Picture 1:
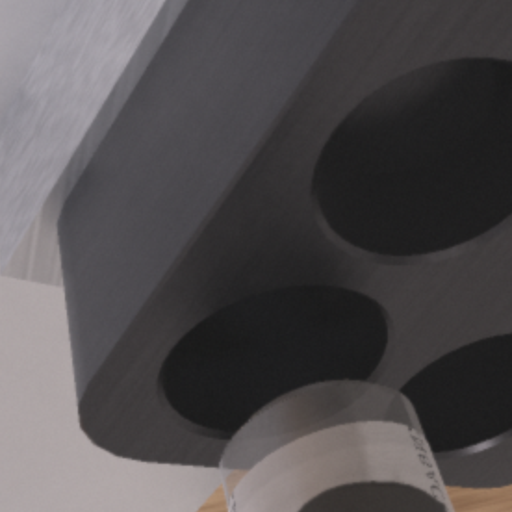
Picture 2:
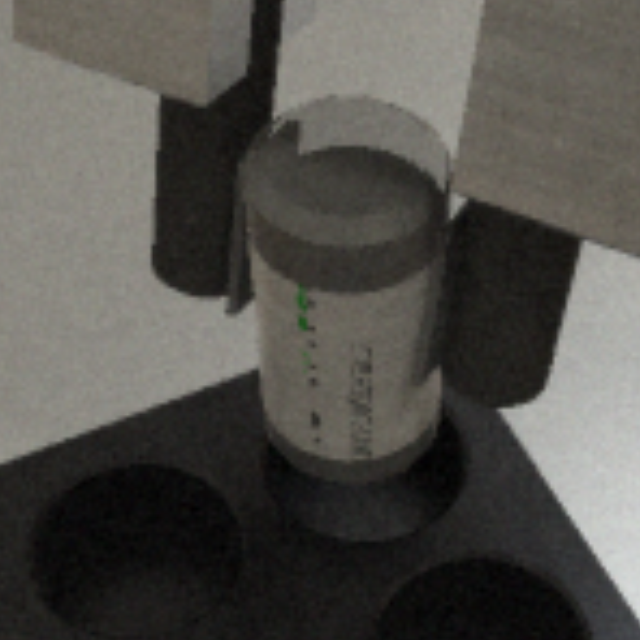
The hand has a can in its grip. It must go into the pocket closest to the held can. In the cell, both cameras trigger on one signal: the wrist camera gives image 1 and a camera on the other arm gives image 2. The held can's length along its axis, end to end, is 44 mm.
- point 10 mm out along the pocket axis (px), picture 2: [365, 406]
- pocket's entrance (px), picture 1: [281, 367]
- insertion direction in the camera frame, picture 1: [-0.35, -0.68, 0.65]
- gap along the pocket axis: 8.3 mm
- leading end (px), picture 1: [315, 430]
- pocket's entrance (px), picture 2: [365, 454]
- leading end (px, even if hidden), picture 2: [351, 422]

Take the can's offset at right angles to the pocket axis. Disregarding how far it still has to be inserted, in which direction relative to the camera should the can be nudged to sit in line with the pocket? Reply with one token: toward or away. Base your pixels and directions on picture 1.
toward

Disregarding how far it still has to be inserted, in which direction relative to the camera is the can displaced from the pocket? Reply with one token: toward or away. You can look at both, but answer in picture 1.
away
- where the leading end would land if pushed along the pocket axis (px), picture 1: [296, 368]
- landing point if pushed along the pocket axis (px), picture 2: [352, 461]
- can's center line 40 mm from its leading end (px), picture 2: [348, 186]
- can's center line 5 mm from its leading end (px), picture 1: [328, 470]
